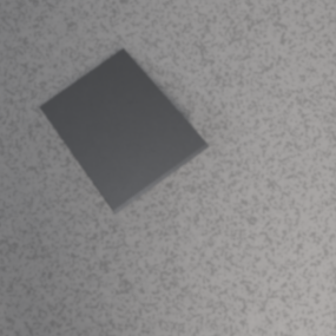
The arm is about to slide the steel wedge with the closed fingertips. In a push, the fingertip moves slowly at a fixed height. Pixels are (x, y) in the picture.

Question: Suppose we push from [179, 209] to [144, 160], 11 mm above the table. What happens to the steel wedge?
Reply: It slides along with almost no turn.

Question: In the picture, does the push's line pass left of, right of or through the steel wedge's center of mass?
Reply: Through it

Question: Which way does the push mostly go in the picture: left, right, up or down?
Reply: up
